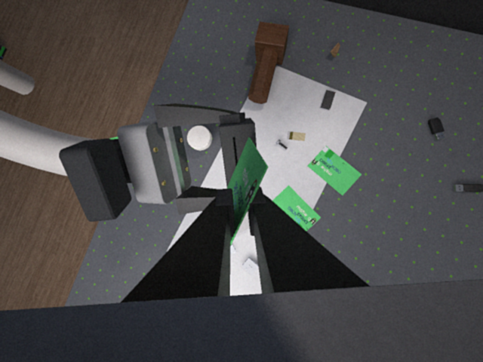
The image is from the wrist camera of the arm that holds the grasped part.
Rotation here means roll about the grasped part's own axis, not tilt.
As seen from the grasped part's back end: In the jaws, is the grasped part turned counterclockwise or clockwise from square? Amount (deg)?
Clockwise, 26°
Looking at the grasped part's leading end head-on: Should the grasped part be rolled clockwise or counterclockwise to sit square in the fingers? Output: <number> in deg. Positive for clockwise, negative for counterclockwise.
26
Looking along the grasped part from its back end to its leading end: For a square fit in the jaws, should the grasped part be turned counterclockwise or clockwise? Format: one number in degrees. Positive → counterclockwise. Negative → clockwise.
26
